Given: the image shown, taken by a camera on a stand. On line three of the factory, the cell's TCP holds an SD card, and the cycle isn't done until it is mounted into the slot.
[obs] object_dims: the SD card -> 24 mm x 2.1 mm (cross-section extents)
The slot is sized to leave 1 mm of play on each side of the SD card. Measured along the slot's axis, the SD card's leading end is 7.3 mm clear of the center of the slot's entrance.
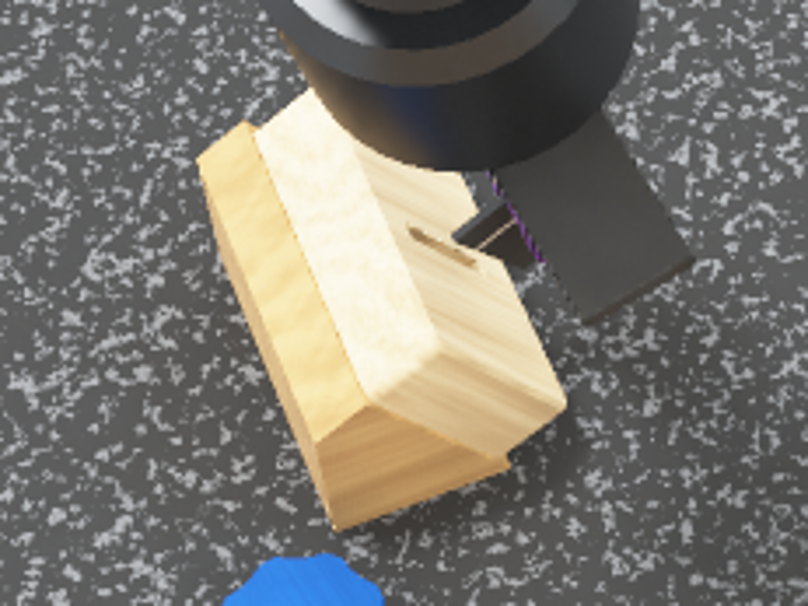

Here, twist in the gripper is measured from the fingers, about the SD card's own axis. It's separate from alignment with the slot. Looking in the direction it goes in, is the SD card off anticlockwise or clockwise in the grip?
clockwise
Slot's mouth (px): [445, 249]
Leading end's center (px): [487, 252]
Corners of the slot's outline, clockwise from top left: [405, 222], [477, 260], [484, 275], [412, 237]
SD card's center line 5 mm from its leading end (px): [505, 238]
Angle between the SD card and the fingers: 65°
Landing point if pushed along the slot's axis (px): [460, 273]
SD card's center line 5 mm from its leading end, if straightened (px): [505, 238]
